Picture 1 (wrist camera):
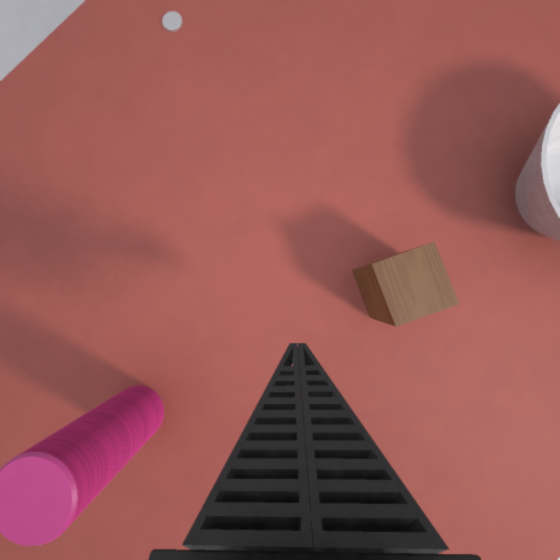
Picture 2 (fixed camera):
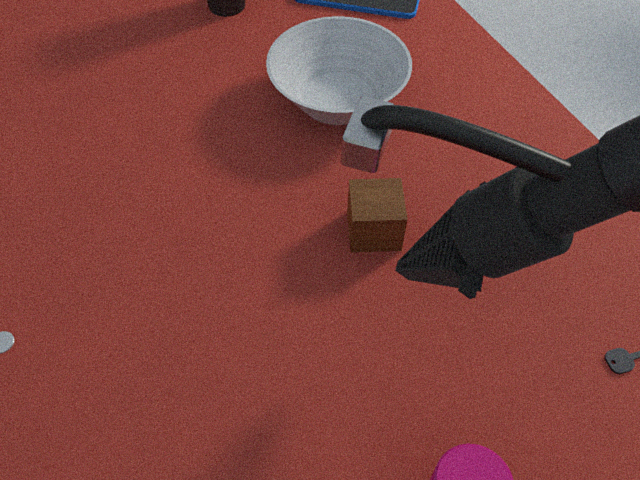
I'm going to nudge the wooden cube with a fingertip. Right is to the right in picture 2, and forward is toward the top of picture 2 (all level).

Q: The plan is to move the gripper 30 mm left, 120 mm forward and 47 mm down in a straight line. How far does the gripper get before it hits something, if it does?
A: About 75 mm
